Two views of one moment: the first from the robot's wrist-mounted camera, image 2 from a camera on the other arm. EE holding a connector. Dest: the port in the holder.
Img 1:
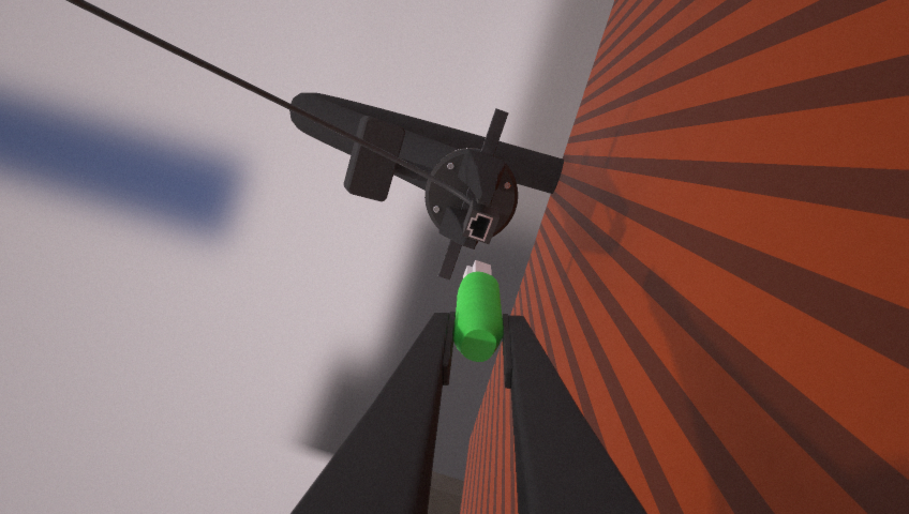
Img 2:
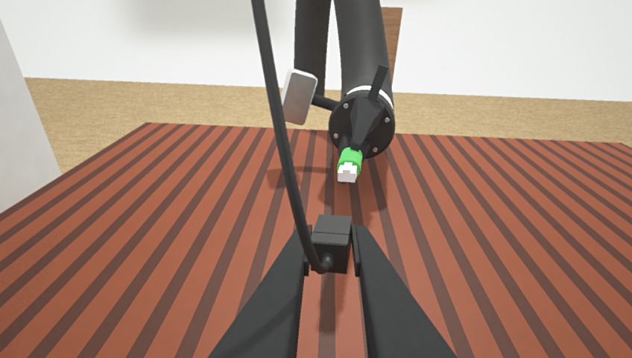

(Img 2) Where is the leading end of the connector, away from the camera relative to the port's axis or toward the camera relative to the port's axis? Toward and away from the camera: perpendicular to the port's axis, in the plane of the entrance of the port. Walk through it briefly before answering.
Img 2: tip at [346, 177], port at [335, 229]
Img 1: tip at [478, 274], port at [480, 227]
Let g be the gap along the axis, d the offset away from img 2's camera, and s the offset to the right in img 2
s ≈ -0.7 mm
In img 2 it looks 34.7 mm out along the axis: 0.52 g - 0.85 d = 34.7
In img 1 it looks -1.5 mm across the axis (right is positive): 0.99 d - 0.16 s = -1.5
Solving: g = 64.1 mm, d = -1.6 mm
So: toward
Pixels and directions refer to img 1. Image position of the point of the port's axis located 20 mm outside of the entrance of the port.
[481, 240]
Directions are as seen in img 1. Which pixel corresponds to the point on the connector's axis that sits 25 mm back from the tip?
[478, 303]
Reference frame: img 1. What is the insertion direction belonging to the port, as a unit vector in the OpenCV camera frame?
[0.05, -0.37, 0.93]
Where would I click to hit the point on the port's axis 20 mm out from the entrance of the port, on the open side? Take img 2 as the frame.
[339, 210]
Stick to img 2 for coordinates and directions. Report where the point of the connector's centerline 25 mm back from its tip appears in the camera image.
[349, 165]
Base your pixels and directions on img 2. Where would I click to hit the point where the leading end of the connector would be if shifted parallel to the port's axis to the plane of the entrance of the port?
[334, 225]
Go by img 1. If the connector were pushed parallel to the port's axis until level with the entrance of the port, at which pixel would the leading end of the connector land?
[477, 225]
